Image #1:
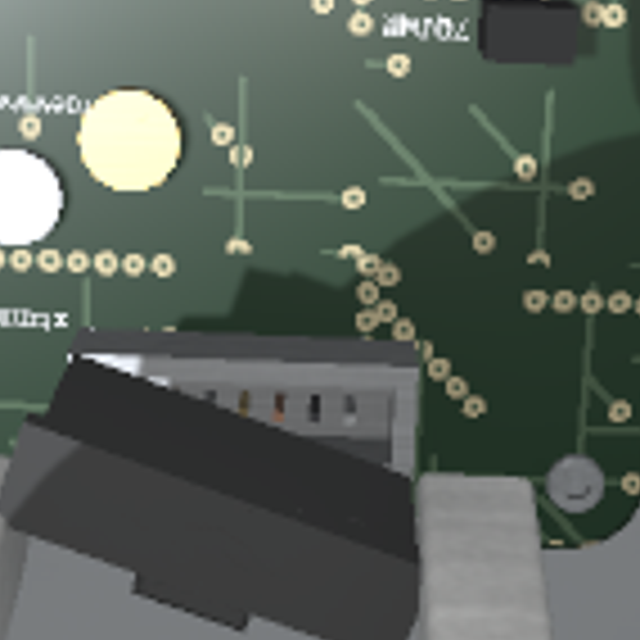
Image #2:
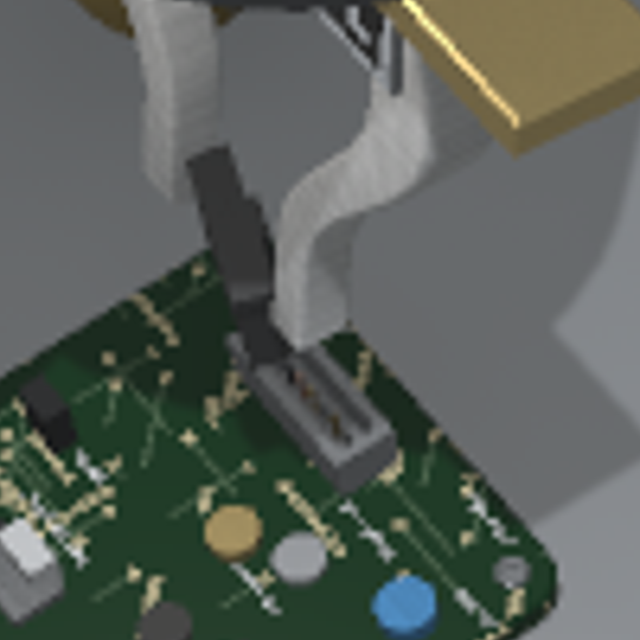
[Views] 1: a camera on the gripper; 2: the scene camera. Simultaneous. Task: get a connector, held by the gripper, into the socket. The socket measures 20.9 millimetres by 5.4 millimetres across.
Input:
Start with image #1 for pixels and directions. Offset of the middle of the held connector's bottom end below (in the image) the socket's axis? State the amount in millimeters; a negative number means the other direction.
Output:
-5.1
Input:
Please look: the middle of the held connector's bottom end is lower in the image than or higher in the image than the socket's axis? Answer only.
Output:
higher
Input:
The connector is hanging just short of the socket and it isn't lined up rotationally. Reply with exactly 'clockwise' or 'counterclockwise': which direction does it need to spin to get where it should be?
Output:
counterclockwise
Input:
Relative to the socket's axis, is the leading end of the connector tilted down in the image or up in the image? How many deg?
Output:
0 deg
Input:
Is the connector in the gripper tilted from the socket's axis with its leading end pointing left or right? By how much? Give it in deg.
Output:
0 deg
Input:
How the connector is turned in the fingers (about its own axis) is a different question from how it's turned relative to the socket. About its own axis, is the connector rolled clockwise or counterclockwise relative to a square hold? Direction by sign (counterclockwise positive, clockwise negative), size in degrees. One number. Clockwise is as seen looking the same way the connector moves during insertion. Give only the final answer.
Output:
-19
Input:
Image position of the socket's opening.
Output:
(241, 421)
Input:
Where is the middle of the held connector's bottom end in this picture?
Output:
(229, 453)
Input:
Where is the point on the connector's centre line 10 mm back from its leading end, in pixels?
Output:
(220, 506)
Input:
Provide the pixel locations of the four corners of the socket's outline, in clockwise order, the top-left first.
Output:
(90, 376), (394, 389), (390, 464), (89, 452)
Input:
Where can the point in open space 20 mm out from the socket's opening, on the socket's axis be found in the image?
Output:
(228, 509)
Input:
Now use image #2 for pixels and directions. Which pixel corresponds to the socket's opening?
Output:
(309, 383)
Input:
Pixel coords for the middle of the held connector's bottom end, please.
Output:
(248, 297)
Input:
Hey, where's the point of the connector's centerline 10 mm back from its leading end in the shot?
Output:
(238, 253)
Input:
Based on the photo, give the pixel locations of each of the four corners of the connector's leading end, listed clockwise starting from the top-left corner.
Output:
(205, 236), (245, 224), (292, 359), (251, 371)
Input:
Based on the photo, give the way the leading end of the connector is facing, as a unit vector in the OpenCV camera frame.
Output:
[-0.06, 0.54, 0.84]
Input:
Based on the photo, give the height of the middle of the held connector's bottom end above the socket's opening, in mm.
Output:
25.3
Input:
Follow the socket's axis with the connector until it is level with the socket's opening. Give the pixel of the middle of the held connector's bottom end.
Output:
(274, 404)
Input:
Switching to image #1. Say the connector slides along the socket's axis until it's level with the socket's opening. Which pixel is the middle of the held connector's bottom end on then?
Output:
(246, 348)
